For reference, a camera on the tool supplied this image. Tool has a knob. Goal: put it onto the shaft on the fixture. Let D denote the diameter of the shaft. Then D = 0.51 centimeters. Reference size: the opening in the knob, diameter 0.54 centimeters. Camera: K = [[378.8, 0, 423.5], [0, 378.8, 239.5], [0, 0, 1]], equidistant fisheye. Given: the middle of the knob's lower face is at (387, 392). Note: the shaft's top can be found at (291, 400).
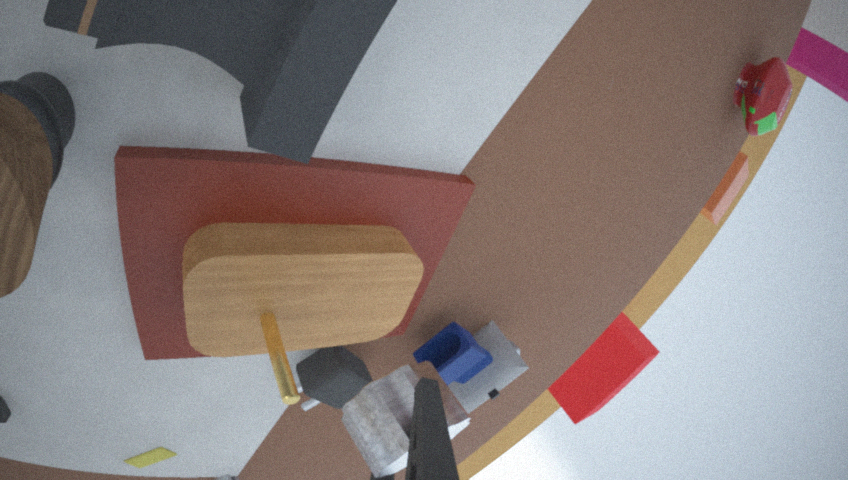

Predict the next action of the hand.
Swing the knob's back end 6° left and 6° to the near side, pivoting on its leading end. Move the knob 25.3 mm left and 5.3 mm to the near side. Then push it straight on.
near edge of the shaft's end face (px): (289, 397)
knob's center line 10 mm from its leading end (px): (406, 421)
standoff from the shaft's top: 5.4 mm
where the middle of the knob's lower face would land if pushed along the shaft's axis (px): (379, 377)
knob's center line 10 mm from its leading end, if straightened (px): (402, 422)
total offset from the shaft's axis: 25.9 mm
